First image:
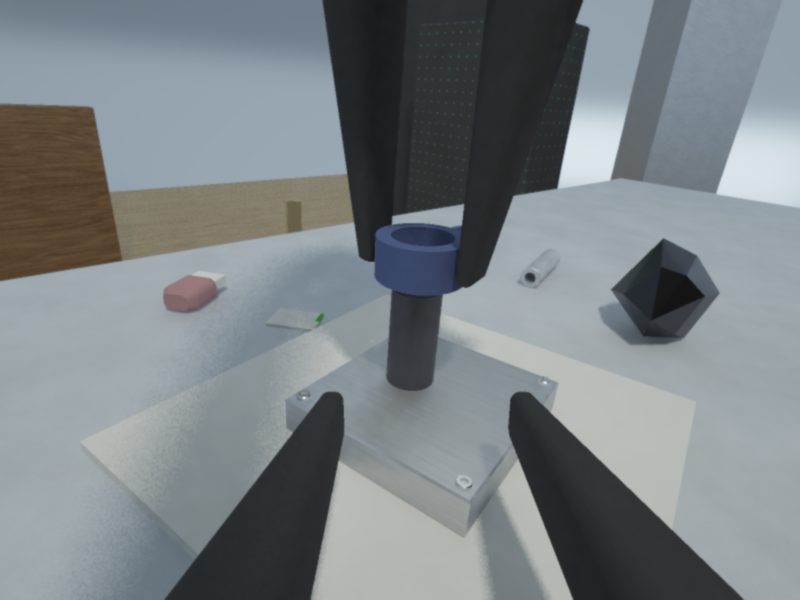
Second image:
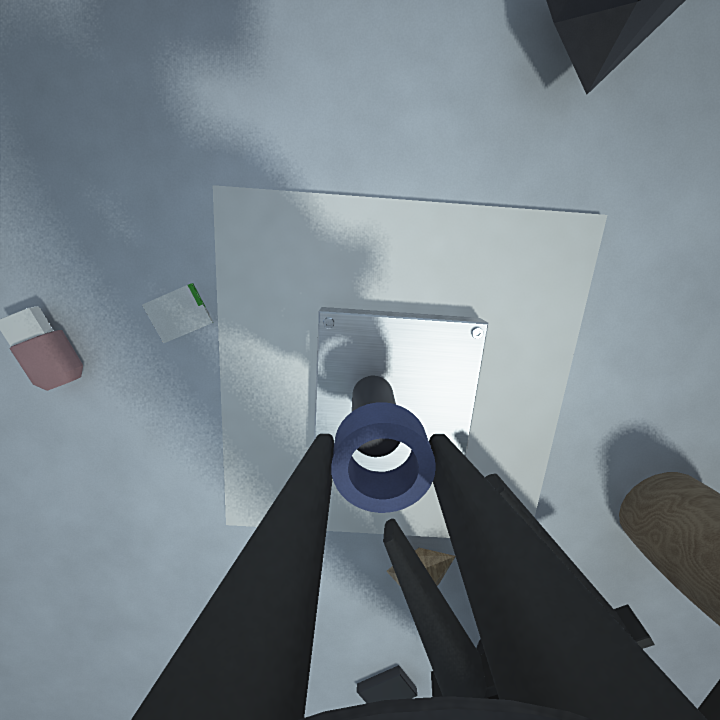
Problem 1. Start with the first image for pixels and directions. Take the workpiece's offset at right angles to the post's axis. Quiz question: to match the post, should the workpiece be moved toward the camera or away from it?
Away from it
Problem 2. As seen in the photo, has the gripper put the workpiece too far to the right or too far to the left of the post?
It has put it too far to the right.
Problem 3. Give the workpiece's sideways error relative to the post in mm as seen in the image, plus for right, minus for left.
+0.7 mm
